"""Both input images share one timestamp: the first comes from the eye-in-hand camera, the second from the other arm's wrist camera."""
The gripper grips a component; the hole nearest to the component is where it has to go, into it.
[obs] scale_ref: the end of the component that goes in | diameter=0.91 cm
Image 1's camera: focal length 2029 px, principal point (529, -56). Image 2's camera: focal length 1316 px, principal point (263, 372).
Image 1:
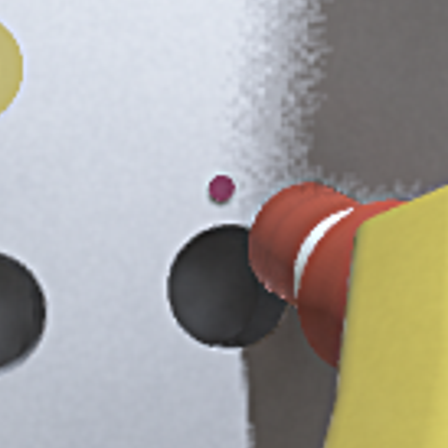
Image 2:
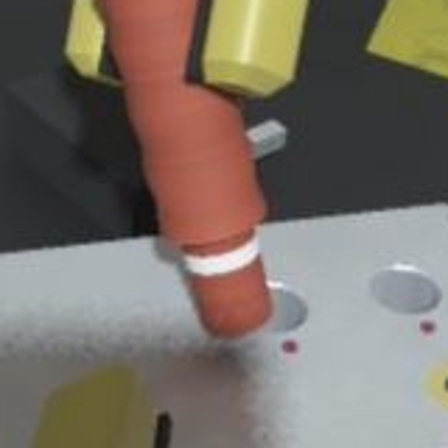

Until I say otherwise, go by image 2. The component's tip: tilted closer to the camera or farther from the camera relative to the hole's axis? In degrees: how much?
Closer, 13 deg

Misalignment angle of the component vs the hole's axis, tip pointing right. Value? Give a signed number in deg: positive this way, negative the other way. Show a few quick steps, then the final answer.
Tip at (238, 318)
30 mm back along its center line: (180, 89)
If it were straight, that would be at (262, 112)
The difference has a component of 87.3 px left
At about 9.09 px/mm, that's 87.3 / 9.09 = 9.6 mm
Its tail end leans asin(9.6 / 30) = 19° that way, so its tip points right
Answer: 19

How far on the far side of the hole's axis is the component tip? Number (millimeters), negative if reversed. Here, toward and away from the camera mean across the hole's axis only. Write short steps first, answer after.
Tip at (238, 318), hole at (271, 307)
Gap along the axis ≈ 1.8 mm
Pushed straight in, it lands at (237, 329)
Its miss has a component of 26.0 px closer to the camera
Scale that way ≈ 5.22 px/mm
Offset = 26.0 / 5.22 = 5.0 mm
Answer: -5.0

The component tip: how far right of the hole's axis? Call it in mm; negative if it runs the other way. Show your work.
Tip at (238, 318), hole at (271, 307)
Gap along the axis ≈ 1.8 mm
Pushed straight in, it lands at (237, 329)
Its miss has a component of 30.6 px left
Scale that way ≈ 7.95 px/mm
Offset = 30.6 / 7.95 = 3.8 mm
Answer: -3.8

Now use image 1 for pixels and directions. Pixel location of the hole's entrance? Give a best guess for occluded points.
(230, 287)

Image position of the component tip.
(300, 238)

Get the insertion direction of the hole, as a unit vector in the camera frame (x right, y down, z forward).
[-0.30, 0.17, 0.94]

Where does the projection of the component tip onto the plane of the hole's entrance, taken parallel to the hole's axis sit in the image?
(295, 238)

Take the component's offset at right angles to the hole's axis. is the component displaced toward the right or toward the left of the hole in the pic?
toward the right

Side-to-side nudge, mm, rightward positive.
-5.0 mm
